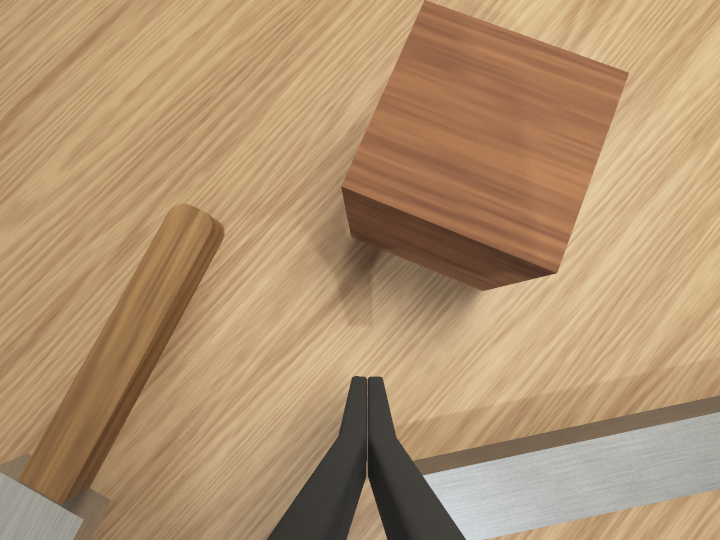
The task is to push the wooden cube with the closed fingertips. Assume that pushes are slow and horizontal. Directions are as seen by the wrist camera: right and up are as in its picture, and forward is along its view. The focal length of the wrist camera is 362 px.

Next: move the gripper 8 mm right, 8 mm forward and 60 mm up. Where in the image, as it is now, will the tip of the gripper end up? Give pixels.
[392, 201]

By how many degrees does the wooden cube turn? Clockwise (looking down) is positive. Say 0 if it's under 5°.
18

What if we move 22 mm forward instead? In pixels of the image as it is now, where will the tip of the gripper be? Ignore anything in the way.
[366, 374]

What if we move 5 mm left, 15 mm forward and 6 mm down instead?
[352, 398]
